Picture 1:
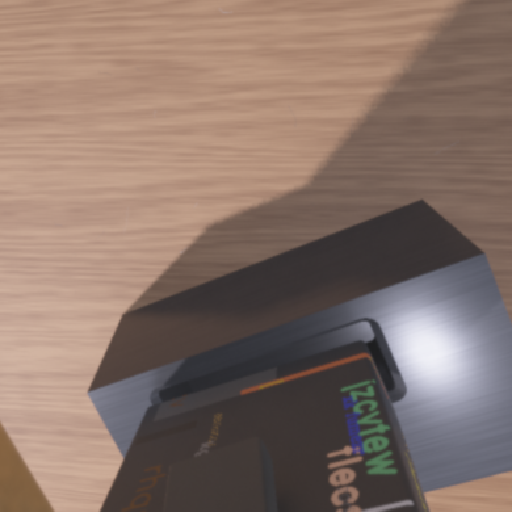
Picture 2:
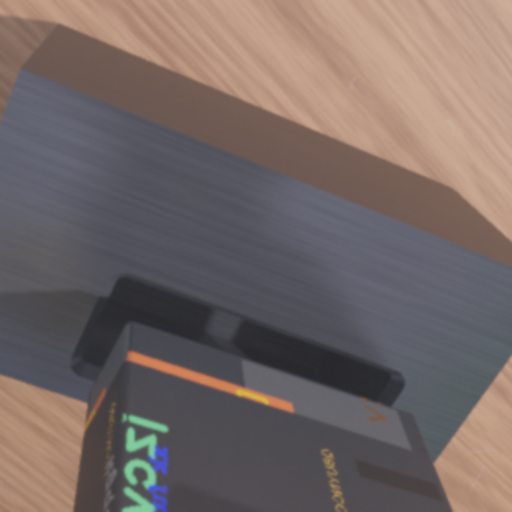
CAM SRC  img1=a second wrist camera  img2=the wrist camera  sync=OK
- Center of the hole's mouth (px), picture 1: (273, 394)
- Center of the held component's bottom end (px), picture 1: (264, 410)
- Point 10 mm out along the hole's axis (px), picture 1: (275, 420)
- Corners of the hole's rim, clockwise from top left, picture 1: (155, 395), (369, 323), (400, 393), (188, 457)
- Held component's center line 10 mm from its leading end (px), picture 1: (262, 434)
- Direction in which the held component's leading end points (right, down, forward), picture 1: [0.23, -0.16, 0.96]
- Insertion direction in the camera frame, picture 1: [0.15, -0.27, 0.95]
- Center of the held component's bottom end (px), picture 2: (253, 405)
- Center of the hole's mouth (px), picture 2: (239, 374)
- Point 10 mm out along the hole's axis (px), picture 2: (247, 412)
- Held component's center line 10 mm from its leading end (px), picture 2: (260, 454)
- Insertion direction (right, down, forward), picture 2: [-0.02, -0.33, 0.94]
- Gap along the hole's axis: 6.4 mm
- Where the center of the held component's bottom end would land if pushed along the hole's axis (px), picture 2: (248, 381)
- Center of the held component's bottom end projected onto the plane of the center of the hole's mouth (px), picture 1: (263, 394)
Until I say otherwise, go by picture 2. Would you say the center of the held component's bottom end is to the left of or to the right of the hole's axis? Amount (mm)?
1.4 mm right
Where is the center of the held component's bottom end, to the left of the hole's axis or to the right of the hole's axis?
Right
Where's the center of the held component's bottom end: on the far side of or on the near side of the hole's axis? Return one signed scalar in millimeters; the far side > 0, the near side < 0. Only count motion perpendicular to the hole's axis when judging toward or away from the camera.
2.0
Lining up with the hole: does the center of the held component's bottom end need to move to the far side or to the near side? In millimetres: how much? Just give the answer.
2.0 mm to the near side
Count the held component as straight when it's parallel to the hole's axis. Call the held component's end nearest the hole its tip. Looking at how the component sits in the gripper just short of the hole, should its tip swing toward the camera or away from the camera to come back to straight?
Its tip should swing 7° away from the camera.
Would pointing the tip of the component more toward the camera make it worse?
Yes
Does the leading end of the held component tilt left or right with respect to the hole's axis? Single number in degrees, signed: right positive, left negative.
3
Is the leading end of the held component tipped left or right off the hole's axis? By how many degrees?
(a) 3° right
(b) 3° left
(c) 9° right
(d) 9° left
a
